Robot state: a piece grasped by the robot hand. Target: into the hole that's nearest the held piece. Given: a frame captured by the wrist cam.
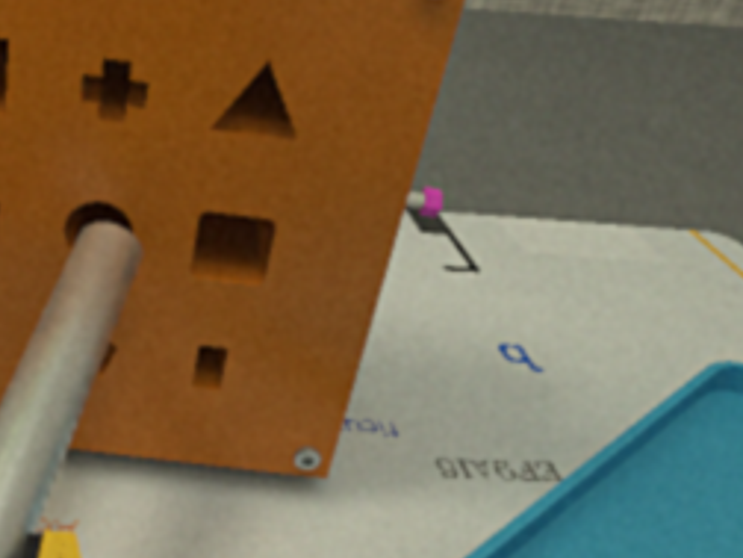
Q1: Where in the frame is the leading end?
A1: (110, 248)
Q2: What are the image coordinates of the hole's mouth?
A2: (98, 232)
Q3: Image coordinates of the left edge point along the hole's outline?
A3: (64, 226)
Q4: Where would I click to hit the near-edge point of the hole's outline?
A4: (103, 201)
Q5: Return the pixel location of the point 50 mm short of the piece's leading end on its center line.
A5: (10, 480)
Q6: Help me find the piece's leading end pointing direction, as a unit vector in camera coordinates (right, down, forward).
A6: [0.26, -0.67, 0.70]
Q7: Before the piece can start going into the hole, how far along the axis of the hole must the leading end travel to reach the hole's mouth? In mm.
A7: 3 mm
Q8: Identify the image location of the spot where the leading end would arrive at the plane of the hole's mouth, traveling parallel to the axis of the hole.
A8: (111, 239)
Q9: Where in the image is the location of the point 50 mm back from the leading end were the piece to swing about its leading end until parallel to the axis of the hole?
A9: (84, 430)
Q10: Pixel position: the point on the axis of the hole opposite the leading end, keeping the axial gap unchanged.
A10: (96, 241)
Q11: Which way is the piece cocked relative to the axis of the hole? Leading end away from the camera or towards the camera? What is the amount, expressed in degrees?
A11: towards, 16°
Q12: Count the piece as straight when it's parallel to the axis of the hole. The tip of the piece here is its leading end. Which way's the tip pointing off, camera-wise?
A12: Toward the camera.
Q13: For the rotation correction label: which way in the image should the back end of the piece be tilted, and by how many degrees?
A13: Right, 11°
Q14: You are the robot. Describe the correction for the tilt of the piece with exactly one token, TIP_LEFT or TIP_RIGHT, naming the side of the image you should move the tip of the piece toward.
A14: TIP_LEFT
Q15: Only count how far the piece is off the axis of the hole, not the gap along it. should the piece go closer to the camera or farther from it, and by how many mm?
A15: closer to the camera, 1 mm
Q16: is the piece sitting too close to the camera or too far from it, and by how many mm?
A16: too far from the camera, 1 mm
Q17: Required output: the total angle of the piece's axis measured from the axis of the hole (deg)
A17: 19°
